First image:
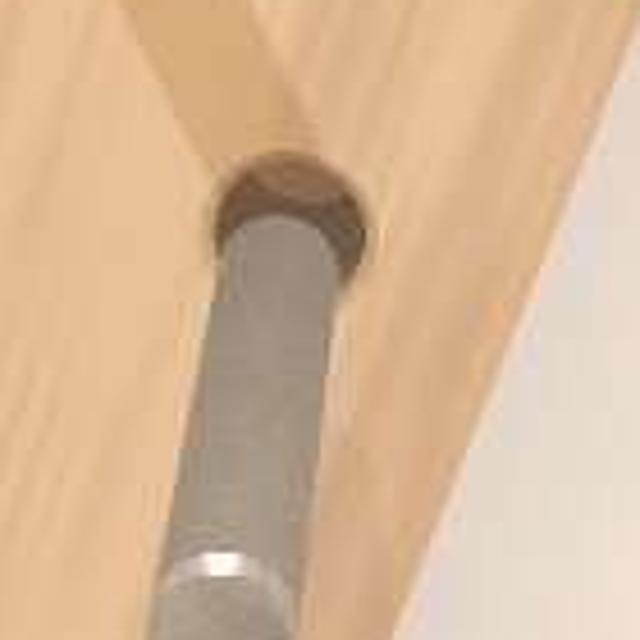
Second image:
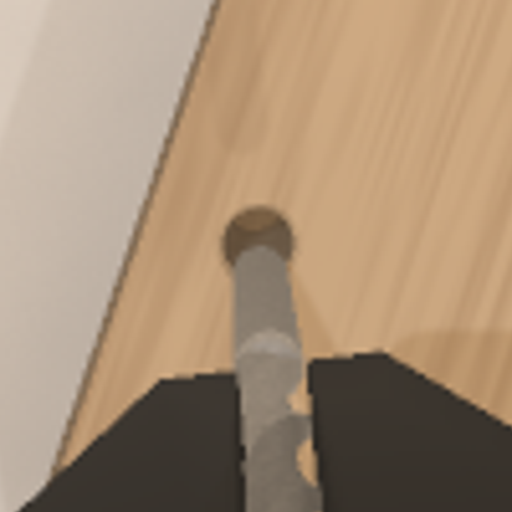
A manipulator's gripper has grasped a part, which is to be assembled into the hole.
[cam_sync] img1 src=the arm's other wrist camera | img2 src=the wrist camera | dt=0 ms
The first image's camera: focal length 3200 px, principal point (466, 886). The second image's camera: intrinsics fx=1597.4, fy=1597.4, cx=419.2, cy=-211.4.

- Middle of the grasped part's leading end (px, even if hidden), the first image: (279, 268)
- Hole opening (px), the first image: (288, 239)
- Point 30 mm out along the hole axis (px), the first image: (242, 464)
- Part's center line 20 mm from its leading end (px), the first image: (249, 461)
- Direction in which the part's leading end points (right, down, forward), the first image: [0.01, -0.54, 0.84]
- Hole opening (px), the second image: (258, 245)
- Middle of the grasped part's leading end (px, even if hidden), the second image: (260, 273)
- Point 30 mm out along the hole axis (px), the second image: (266, 348)
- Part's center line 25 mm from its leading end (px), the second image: (266, 339)
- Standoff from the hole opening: 7.1 mm
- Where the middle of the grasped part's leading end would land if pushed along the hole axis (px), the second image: (258, 252)
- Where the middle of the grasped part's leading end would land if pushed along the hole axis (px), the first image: (289, 223)
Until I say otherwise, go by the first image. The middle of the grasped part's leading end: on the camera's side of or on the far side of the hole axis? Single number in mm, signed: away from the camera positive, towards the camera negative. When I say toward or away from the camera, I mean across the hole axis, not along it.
-0.7
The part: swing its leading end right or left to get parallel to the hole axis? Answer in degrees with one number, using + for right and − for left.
1.1
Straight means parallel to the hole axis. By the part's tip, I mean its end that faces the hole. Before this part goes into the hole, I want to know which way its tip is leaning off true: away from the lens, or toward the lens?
Toward the lens
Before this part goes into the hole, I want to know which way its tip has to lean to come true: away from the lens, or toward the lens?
Away from the lens
